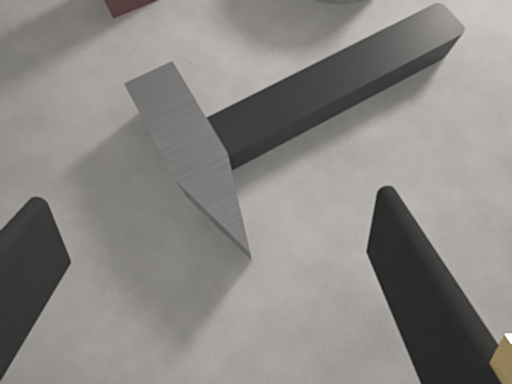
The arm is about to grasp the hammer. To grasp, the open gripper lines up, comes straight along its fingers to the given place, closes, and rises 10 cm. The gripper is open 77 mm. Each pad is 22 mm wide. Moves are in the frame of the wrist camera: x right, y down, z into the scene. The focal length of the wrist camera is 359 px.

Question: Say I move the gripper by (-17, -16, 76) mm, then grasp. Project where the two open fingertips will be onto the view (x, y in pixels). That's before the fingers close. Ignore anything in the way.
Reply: (113, 180) and (280, 174)

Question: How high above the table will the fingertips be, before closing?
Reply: 40 mm

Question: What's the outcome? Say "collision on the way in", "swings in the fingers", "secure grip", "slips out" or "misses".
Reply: misses
